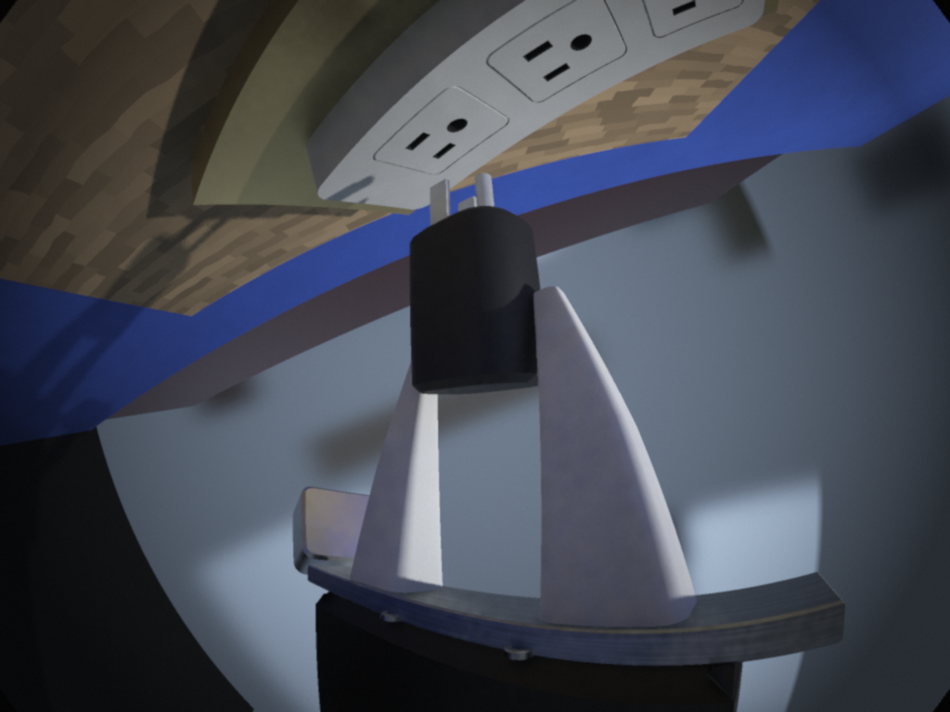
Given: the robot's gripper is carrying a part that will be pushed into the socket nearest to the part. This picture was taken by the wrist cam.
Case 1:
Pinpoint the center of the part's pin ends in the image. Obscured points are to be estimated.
(466, 184)

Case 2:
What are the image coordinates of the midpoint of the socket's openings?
(443, 136)

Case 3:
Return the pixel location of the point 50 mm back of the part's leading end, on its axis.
(477, 351)

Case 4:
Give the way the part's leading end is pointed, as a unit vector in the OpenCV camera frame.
[-0.06, -0.98, 0.17]

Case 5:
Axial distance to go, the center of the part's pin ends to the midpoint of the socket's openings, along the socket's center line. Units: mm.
17.6 mm

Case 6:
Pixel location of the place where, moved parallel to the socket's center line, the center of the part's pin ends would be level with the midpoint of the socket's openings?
(446, 141)

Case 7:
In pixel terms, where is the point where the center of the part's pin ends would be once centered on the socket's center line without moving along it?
(463, 181)

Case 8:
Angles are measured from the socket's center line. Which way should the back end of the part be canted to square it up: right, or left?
It should be canted right.

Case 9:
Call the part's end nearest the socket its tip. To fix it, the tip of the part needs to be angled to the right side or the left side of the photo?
It needs to be angled to the left side.

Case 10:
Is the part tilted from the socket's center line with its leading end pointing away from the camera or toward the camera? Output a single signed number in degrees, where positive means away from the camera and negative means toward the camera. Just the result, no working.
+12.1

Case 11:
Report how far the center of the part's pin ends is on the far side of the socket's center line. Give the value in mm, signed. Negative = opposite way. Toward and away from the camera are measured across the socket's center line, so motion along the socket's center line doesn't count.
+3.2

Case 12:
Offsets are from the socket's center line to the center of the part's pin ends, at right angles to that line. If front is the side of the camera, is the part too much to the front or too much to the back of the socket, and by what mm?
Too much to the back, 3.2 mm.
